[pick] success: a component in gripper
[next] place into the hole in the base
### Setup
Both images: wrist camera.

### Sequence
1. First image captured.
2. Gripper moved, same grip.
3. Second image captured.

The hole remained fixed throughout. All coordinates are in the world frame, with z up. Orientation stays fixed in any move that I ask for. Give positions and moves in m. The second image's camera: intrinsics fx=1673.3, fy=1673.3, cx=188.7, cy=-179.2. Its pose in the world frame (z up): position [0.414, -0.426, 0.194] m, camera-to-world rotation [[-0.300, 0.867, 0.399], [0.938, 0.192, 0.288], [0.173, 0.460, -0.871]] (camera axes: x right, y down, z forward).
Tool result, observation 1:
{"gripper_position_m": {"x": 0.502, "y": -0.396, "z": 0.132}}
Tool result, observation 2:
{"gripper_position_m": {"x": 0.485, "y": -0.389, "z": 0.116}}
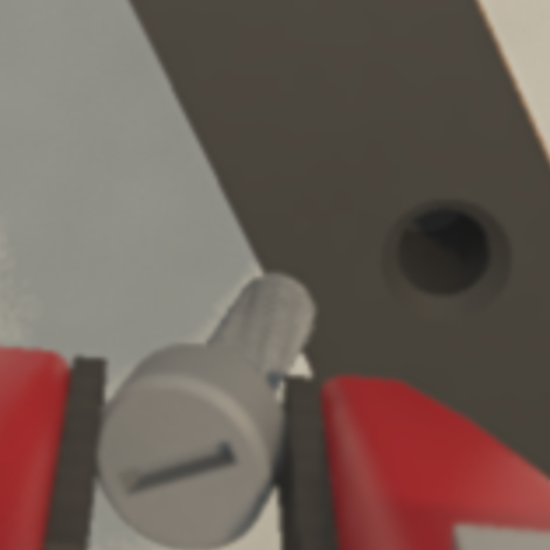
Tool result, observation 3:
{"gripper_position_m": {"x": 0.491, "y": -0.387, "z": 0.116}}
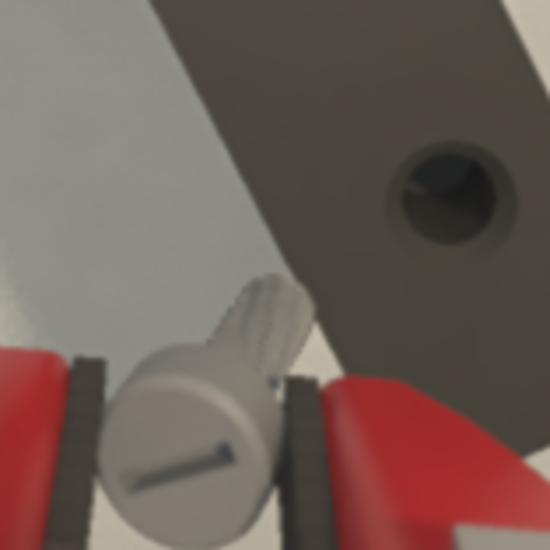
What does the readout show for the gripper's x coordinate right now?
0.491
